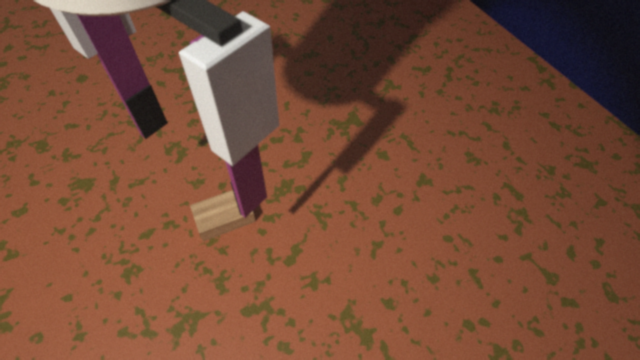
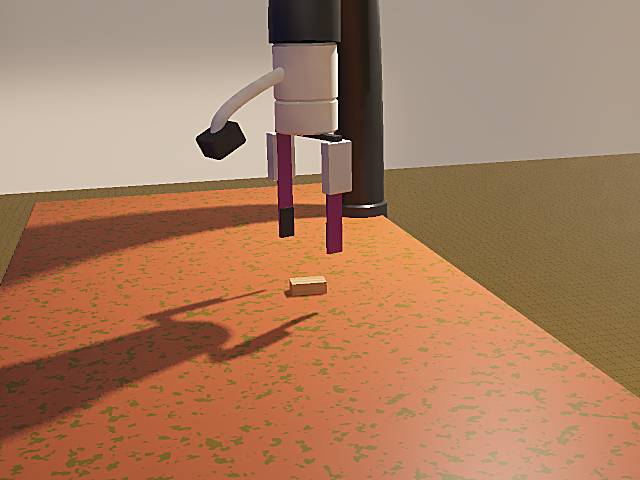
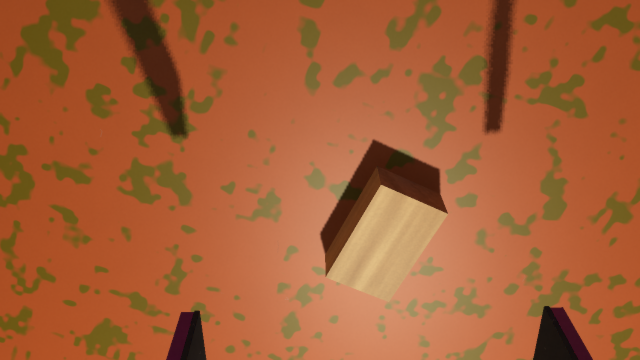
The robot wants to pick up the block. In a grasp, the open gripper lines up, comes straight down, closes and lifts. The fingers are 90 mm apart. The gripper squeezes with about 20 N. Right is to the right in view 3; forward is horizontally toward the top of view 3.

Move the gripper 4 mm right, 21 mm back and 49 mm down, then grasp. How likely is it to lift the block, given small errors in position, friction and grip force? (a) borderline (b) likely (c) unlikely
b

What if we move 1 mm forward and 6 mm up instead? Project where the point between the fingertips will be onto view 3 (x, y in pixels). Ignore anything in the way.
[372, 348]

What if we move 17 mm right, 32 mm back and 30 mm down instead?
[408, 346]
